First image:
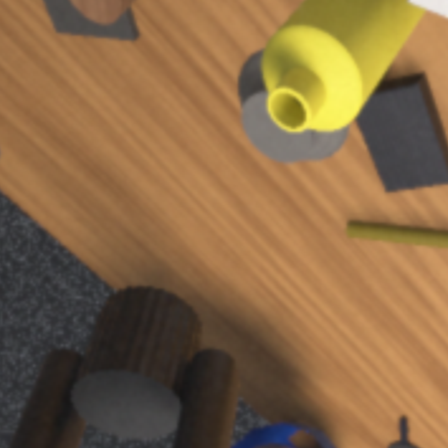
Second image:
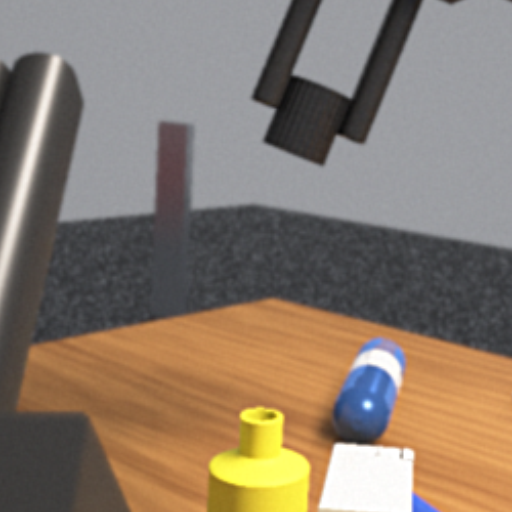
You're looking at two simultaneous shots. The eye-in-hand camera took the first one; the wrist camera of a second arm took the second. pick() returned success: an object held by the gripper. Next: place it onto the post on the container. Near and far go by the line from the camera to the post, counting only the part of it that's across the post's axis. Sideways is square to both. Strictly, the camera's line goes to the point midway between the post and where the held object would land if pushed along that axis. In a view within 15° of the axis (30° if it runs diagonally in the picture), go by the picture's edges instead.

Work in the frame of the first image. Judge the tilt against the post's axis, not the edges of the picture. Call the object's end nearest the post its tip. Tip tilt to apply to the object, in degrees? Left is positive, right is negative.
-14°

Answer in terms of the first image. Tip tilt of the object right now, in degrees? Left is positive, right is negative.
+14°

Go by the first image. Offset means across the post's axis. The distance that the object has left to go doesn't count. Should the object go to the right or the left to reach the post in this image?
The left

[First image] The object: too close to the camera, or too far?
Too close

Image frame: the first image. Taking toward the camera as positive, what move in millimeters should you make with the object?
-3 mm

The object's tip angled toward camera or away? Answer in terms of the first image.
away

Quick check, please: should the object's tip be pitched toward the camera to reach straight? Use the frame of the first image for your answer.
Yes
